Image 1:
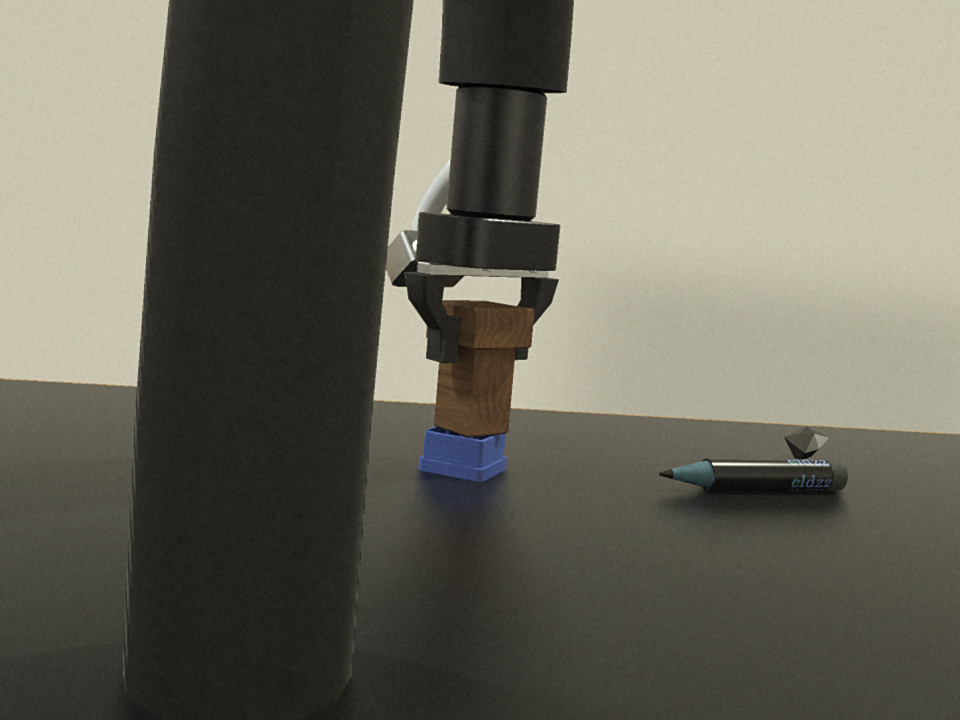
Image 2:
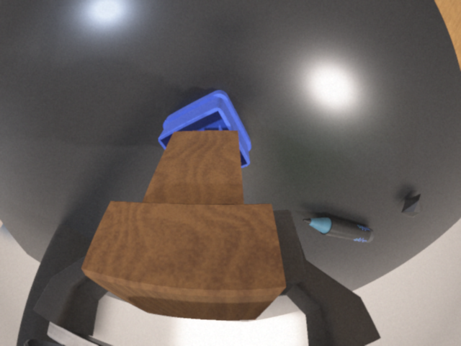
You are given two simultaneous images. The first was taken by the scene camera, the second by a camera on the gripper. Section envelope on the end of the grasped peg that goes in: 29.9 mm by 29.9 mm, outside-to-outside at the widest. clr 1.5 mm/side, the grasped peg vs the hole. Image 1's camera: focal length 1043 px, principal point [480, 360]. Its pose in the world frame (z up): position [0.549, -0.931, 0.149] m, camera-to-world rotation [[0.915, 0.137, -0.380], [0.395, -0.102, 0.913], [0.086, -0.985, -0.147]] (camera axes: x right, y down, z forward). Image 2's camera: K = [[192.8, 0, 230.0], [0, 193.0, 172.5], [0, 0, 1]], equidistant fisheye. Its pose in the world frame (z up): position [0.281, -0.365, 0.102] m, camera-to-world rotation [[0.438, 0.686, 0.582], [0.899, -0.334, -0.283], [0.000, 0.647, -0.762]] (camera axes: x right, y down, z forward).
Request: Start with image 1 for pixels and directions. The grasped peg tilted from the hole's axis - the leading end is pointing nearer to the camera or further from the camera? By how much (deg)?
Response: nearer, 1°

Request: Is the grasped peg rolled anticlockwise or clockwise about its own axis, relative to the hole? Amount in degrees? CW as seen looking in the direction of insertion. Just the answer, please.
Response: clockwise, 26°

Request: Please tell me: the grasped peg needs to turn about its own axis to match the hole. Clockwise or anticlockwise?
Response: anticlockwise

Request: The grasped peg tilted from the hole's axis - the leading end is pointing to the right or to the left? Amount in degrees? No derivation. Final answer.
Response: 0°
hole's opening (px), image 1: [466, 430]
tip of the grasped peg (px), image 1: [470, 430]
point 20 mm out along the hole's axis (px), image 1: [469, 395]
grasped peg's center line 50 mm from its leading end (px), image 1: [478, 342]
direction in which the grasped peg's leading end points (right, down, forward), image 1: [-0.08, 0.99, 0.13]
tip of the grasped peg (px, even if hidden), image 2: [207, 155]
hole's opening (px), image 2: [204, 151]
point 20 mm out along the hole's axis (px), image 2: [199, 178]
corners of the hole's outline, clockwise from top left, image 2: [160, 140], [218, 110], [247, 163], [194, 183]
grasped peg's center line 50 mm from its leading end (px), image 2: [195, 245]
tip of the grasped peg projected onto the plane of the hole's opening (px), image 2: [207, 155]
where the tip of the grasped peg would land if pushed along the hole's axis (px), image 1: [470, 431]

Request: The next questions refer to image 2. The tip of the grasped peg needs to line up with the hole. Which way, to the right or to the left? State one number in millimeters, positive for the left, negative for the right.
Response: +2.0
